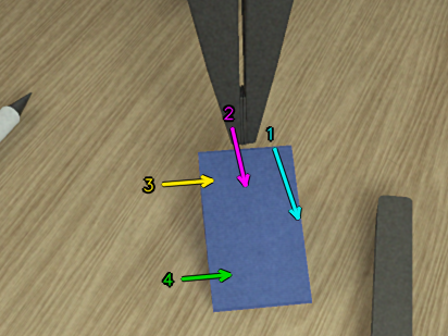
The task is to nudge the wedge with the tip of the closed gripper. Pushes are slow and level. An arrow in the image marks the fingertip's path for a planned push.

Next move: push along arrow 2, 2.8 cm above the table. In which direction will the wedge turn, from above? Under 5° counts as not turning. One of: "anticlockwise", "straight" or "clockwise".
straight
